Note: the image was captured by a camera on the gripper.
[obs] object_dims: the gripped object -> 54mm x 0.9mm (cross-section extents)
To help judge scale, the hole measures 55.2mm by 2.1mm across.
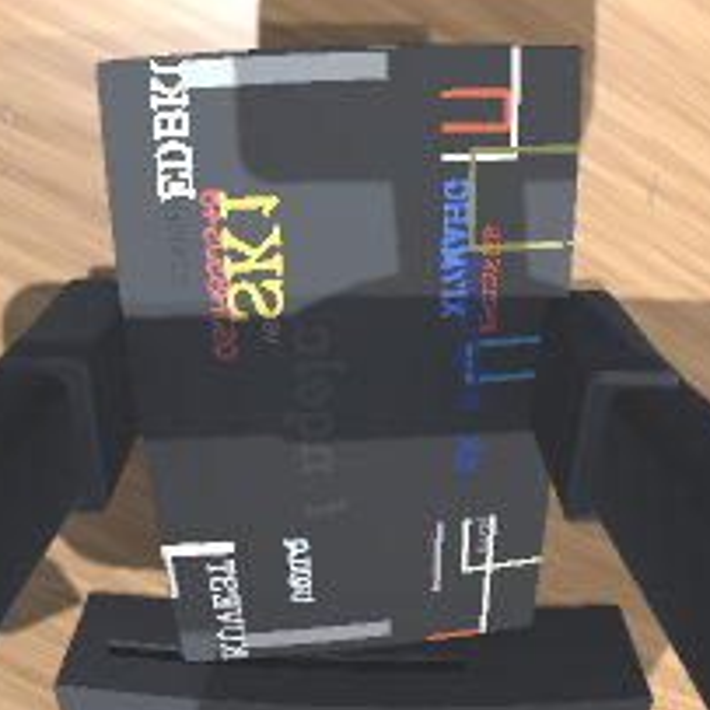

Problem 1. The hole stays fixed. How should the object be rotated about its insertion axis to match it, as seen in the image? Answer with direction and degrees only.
clockwise 7.6 degrees

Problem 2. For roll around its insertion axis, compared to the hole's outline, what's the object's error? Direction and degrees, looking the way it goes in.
Counterclockwise 7.6°

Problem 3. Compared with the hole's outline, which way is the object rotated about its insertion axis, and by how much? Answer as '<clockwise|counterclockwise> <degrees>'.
counterclockwise 7.6

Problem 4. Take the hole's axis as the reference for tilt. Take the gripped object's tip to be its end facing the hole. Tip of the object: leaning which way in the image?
Right

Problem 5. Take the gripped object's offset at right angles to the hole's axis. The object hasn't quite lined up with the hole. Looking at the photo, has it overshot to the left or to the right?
It has overshot to the right.

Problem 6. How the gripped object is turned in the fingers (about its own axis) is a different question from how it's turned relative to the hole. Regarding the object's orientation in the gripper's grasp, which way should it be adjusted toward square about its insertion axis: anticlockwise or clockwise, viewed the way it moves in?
Clockwise
